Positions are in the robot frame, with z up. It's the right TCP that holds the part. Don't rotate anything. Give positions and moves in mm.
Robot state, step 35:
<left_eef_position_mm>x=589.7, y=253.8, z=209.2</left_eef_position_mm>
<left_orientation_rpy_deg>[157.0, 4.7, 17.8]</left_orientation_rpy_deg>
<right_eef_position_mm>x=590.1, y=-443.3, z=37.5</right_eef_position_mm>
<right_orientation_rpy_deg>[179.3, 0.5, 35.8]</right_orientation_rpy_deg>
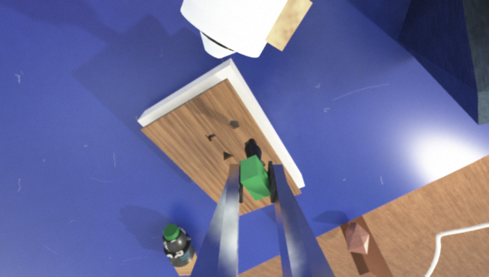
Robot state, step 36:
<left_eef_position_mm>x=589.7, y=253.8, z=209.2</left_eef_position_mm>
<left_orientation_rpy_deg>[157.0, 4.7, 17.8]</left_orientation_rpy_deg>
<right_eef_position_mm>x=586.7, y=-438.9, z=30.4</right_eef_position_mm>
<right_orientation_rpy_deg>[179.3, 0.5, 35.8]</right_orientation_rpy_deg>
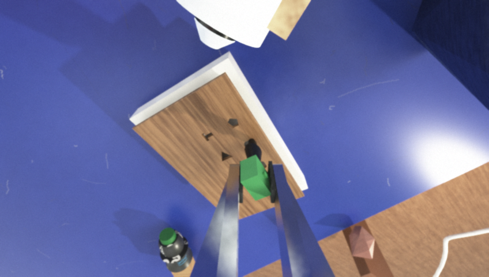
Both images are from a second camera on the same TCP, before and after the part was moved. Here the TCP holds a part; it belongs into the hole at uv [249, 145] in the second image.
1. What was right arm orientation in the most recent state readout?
[179.3, 0.5, 35.8]

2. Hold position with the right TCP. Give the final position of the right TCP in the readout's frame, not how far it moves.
x=586.7, y=-438.9, z=30.4

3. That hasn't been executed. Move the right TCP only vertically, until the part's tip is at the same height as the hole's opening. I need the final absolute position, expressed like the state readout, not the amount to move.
x=586.7, y=-438.9, z=30.2

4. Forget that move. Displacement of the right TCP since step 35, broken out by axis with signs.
x=-3.4, y=4.4, z=-7.1
